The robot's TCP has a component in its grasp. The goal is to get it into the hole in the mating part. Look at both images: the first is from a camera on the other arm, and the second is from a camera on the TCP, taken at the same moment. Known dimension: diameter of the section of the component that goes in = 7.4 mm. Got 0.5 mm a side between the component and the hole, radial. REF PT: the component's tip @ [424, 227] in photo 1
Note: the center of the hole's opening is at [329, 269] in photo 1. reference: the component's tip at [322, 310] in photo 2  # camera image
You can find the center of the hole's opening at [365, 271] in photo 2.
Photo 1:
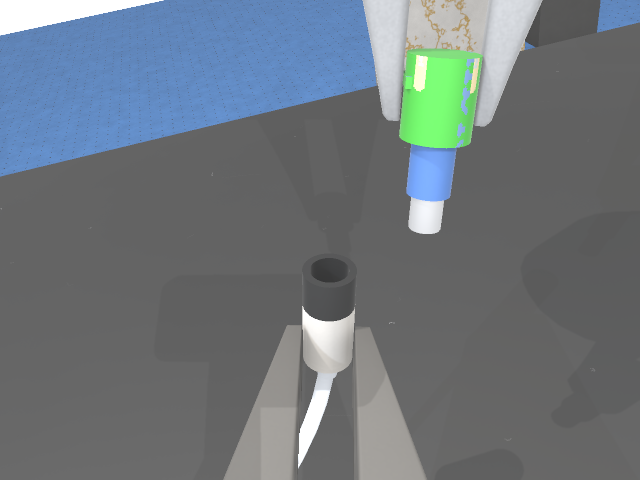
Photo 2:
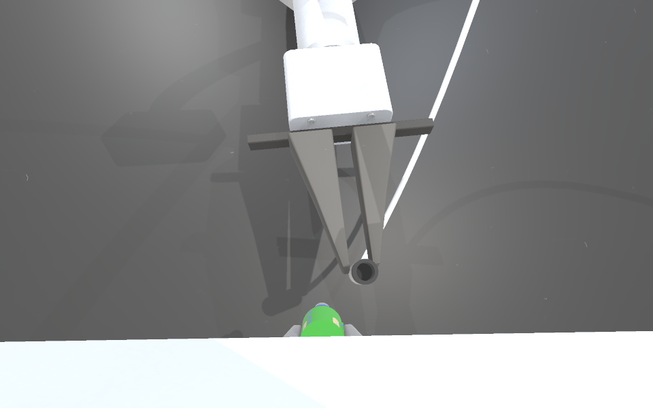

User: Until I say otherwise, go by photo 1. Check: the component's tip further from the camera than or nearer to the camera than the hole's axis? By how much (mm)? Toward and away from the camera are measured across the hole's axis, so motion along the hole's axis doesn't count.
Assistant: 17 mm further

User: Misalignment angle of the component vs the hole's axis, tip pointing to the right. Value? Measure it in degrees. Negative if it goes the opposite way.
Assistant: -0.3

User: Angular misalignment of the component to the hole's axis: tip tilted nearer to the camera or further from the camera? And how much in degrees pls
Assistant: 11.5° nearer

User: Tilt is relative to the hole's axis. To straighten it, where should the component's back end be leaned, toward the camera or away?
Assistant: It should be leaned toward the camera.

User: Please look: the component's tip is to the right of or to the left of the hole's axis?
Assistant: right

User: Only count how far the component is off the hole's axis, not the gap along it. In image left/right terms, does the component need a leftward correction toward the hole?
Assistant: Yes
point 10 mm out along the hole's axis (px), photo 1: [330, 231]
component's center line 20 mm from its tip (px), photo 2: [322, 324]
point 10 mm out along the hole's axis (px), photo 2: [368, 270]
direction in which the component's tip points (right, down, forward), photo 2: [-0.01, 0.01, 1.00]
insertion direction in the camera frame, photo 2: [-0.02, 0.21, 0.98]
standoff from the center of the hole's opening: 1 mm
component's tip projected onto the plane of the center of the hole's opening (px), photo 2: [322, 310]
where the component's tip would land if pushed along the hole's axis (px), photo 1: [423, 231]

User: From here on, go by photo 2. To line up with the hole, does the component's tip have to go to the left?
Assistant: no

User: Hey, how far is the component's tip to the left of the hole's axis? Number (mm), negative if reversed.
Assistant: 20

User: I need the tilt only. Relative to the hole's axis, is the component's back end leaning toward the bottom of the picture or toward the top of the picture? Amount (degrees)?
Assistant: 11.5° down

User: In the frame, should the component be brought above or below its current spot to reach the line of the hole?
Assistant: Above
